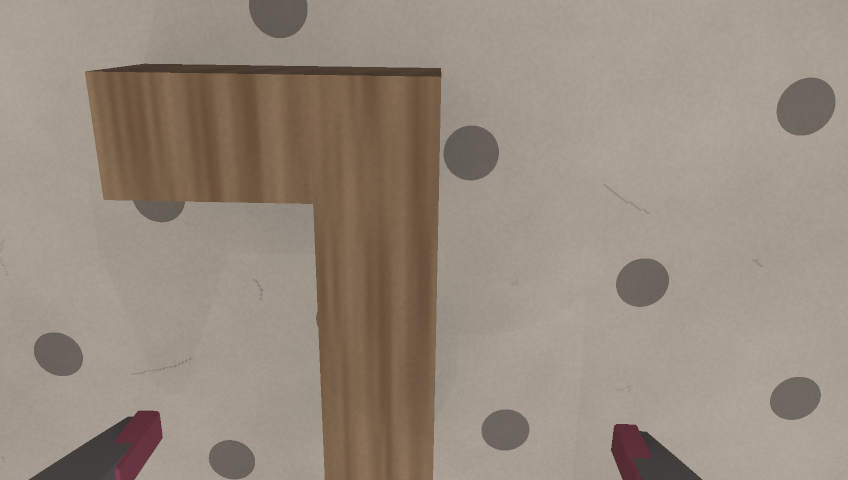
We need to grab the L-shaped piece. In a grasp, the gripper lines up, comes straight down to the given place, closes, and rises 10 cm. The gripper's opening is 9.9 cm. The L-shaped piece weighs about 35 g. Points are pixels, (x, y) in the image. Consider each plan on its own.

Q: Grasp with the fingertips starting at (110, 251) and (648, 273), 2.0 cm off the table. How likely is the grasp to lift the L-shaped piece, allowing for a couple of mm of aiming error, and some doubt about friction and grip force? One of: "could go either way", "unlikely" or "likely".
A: could go either way

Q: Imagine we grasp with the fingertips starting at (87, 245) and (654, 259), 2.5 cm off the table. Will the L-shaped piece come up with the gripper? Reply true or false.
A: false

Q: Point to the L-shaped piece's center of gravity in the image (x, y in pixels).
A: (334, 235)
